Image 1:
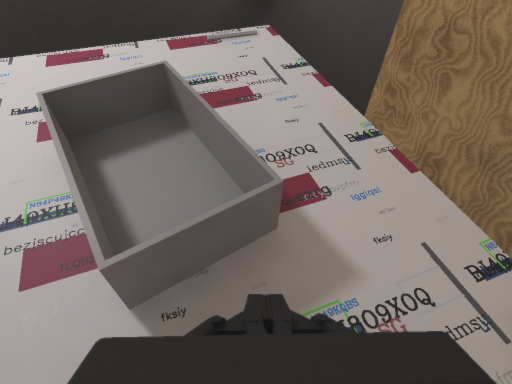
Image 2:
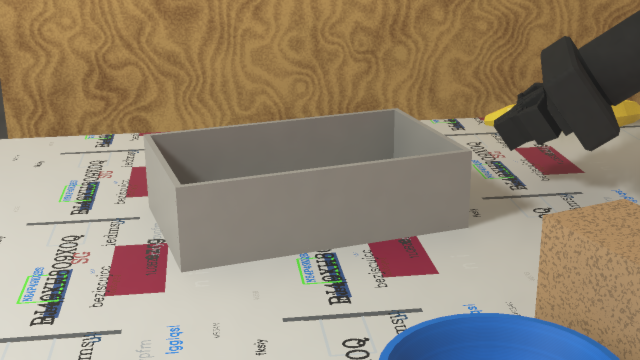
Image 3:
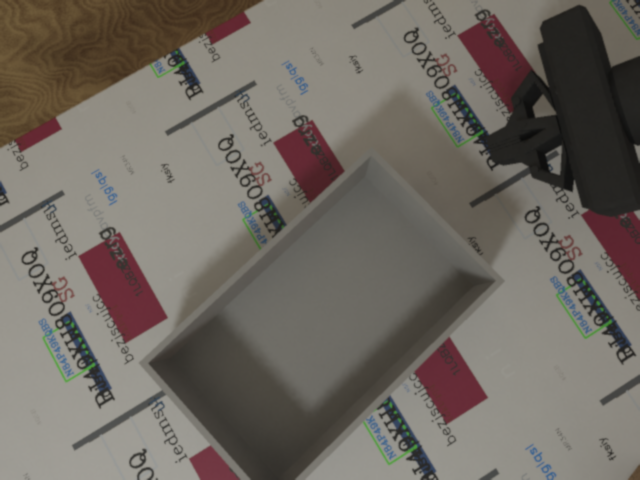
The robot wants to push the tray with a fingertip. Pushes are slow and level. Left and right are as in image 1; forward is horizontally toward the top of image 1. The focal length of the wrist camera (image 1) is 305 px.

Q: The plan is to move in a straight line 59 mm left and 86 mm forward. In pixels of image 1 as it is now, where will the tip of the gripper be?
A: [176, 186]

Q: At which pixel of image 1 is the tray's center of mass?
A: [154, 165]

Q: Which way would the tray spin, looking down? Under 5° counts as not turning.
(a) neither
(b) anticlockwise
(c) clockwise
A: a
